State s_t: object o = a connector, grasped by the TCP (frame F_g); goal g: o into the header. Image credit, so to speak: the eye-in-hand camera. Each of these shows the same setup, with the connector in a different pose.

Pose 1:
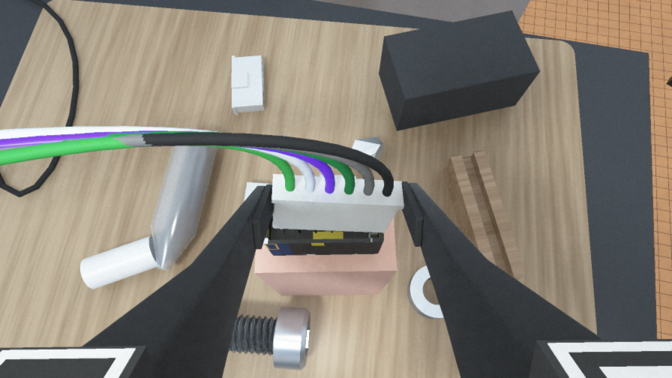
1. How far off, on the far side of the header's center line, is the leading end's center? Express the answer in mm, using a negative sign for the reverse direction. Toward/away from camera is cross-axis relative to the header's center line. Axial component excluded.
+1.0
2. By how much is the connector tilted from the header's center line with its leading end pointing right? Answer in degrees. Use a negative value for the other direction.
-11
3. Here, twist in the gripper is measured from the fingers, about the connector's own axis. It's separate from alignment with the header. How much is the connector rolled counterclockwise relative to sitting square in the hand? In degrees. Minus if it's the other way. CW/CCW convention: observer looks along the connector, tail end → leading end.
+1
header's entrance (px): (323, 226)

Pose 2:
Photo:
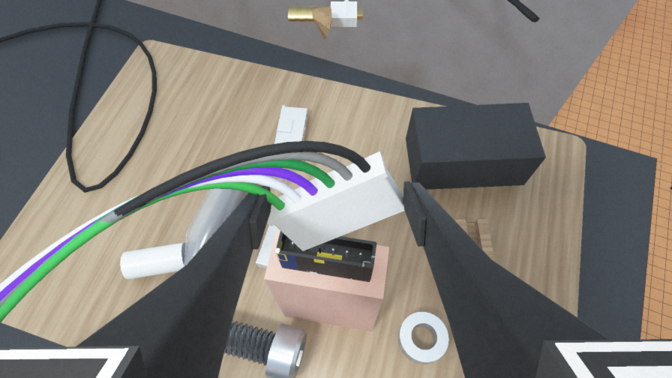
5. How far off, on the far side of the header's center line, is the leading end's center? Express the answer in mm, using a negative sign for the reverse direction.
-6.0
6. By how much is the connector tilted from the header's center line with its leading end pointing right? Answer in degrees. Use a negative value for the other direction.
+26
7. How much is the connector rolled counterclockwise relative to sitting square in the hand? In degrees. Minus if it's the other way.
+6
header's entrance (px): (326, 247)

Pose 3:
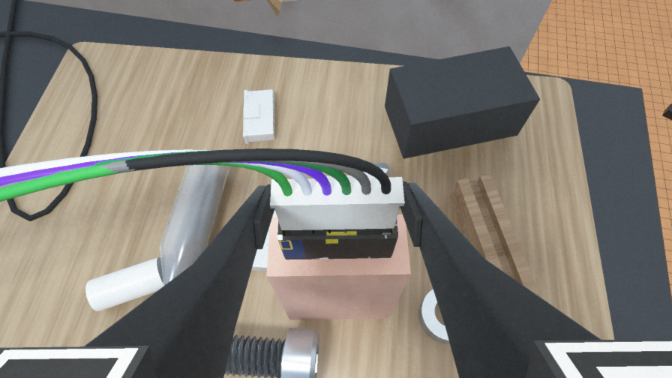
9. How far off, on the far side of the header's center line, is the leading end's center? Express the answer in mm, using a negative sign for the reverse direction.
0.0
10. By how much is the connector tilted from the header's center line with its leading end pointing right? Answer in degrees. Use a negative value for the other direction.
0
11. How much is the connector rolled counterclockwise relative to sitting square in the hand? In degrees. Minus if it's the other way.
0
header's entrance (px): (337, 223)

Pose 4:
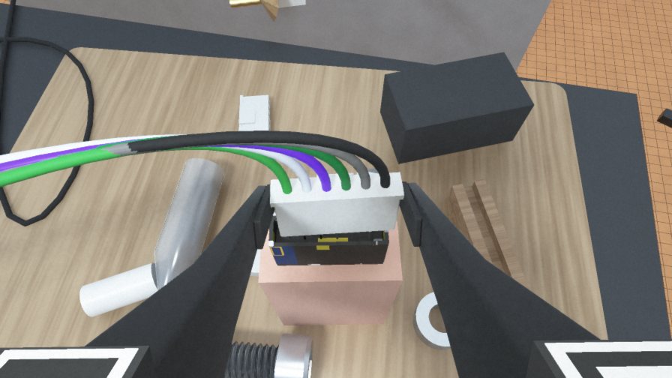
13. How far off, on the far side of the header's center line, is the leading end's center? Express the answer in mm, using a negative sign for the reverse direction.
-0.2
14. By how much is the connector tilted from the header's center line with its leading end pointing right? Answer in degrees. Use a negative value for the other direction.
0
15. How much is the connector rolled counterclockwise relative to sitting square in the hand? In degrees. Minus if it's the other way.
+3
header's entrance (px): (328, 229)

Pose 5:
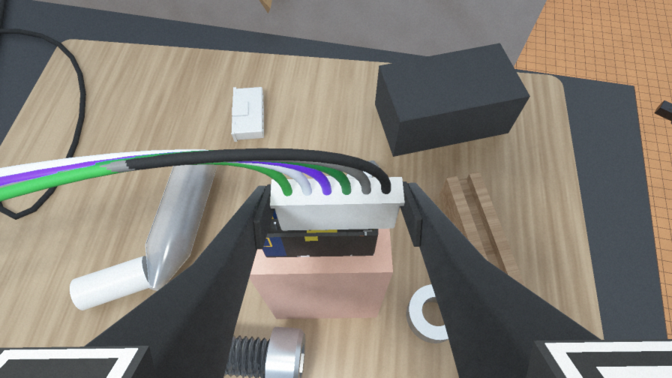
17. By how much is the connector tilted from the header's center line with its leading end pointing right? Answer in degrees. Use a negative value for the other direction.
0
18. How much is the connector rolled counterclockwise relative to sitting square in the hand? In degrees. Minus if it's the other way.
0
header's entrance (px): (316, 220)

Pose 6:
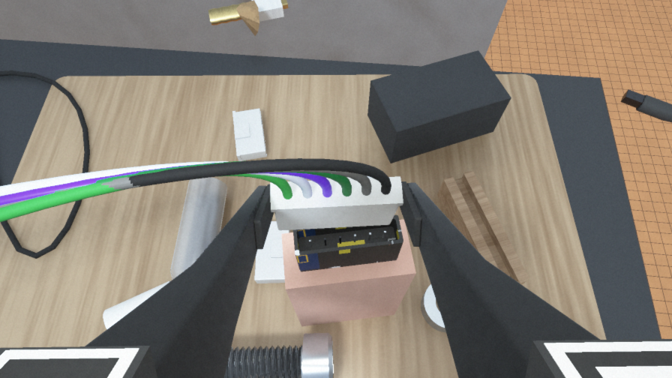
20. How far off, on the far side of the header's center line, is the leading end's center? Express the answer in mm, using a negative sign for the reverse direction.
-1.5
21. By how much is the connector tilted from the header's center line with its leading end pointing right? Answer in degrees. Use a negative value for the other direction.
-4
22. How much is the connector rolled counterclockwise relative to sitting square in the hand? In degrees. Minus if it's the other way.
+3
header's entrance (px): (347, 234)

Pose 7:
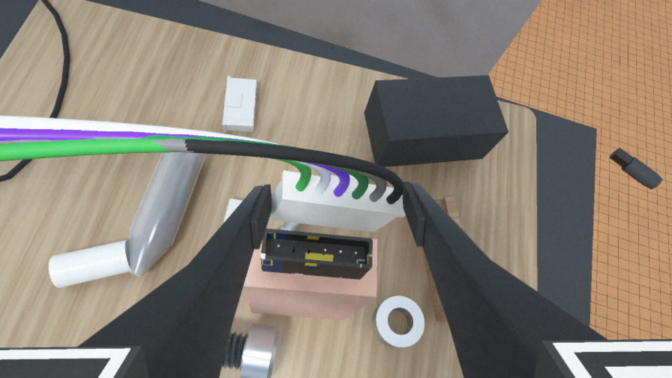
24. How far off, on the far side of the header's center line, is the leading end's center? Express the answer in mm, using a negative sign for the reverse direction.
+6.4
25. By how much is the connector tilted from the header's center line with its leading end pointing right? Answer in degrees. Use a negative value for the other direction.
-13
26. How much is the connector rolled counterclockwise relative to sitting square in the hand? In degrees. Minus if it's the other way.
-1
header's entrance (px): (317, 248)

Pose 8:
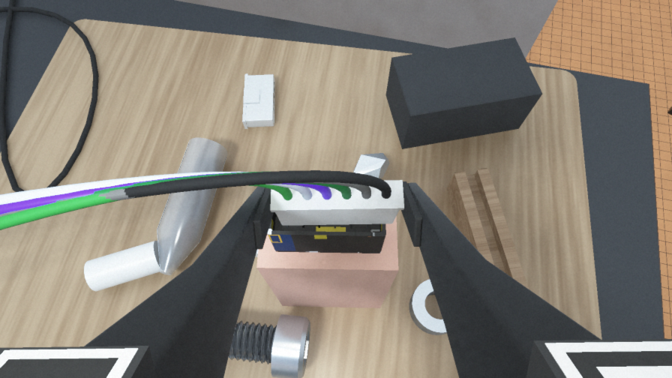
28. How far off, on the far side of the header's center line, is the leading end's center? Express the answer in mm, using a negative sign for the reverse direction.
+0.3
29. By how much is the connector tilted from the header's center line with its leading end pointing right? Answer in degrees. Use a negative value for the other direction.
0
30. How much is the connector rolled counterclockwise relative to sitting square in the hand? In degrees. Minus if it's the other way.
0
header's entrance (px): (326, 219)
